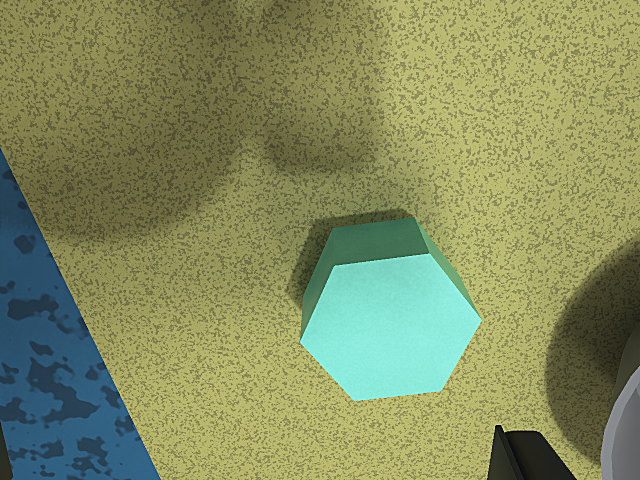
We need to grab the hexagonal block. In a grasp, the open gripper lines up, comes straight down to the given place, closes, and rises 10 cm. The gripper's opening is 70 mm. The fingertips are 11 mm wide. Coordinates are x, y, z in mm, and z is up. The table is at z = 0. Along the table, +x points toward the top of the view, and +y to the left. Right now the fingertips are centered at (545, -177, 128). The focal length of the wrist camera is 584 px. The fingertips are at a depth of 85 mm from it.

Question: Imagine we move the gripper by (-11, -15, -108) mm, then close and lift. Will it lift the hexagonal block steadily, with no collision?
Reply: No.

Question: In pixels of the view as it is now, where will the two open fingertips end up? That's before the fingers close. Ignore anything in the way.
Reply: (229, 240) and (445, 243)

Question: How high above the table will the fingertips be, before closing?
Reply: 20 mm
